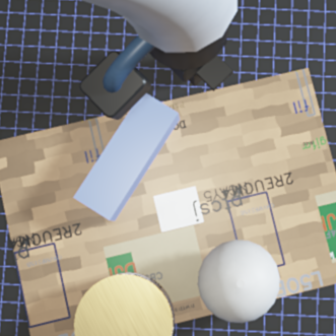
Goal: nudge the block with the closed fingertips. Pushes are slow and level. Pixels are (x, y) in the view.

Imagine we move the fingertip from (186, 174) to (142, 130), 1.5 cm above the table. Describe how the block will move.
It slides, and turns counterclockwise by about 30° (seen from above).
